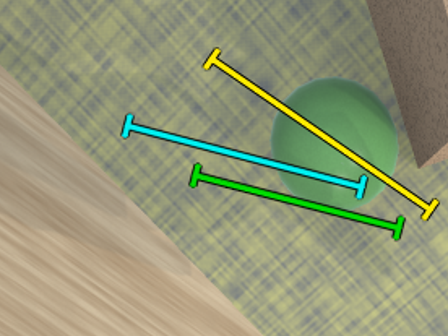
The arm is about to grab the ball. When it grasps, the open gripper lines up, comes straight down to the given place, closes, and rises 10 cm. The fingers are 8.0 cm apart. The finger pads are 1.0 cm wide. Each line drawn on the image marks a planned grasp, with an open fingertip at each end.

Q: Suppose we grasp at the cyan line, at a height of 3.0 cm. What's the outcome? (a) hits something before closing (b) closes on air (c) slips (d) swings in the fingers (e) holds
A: a
